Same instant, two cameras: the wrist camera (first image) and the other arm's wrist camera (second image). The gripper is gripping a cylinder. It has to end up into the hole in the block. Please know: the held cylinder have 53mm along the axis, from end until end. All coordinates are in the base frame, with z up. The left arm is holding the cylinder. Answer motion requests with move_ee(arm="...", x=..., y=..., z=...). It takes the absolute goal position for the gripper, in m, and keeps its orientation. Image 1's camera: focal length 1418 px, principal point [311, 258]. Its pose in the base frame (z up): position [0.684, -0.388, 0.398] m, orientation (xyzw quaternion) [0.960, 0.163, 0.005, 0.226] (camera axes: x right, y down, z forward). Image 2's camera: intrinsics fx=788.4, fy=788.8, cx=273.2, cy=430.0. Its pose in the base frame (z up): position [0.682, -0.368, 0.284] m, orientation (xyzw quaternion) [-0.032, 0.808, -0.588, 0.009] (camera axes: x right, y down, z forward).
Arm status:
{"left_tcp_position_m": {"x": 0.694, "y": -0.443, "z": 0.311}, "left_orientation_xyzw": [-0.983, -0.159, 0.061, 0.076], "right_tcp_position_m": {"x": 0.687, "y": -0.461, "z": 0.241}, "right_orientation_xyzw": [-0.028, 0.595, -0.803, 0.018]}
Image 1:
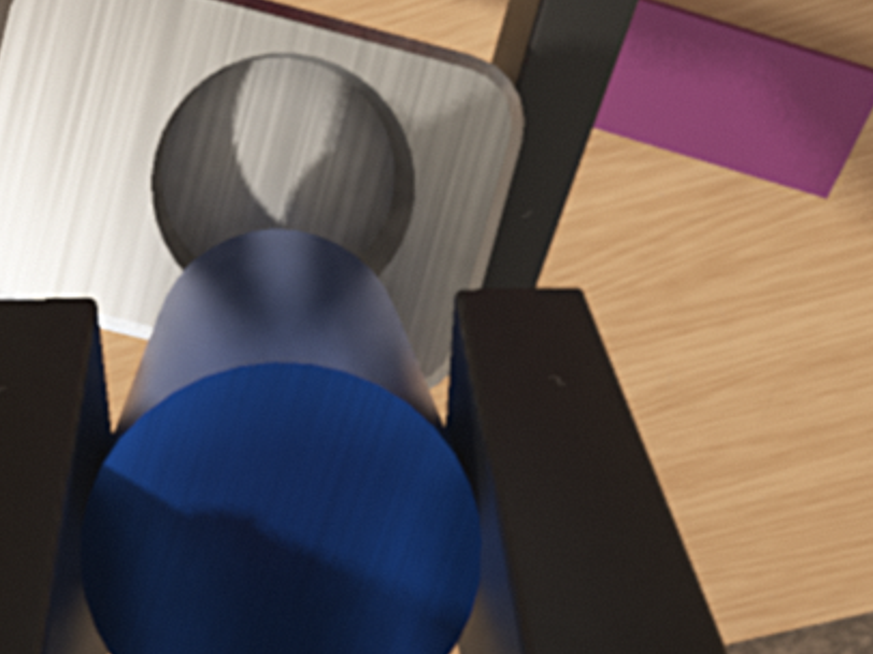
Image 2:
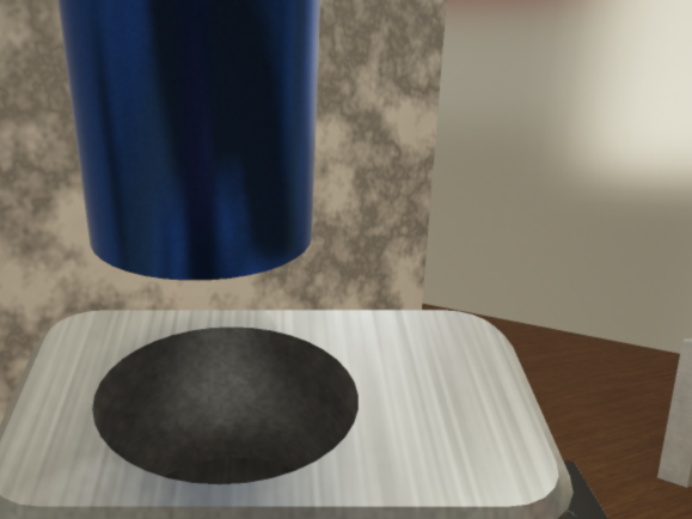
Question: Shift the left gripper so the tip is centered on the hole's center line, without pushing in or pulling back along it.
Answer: move_ee(arm="left", x=0.690, y=-0.429, z=0.306)

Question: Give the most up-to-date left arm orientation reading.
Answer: [-0.983, -0.159, 0.061, 0.076]

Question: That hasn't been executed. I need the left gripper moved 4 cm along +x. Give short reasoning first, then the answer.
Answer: Now at {"x": 0.694, "y": -0.443, "z": 0.311}
Move by {"x": 0.040, "y": 0.000, "z": 0.000}
x: 0.694 + 0.040 = 0.734
y: -0.443 + 0.000 = -0.443
z: 0.311 + 0.000 = 0.311
=> move_ee(arm="left", x=0.734, y=-0.443, z=0.311)
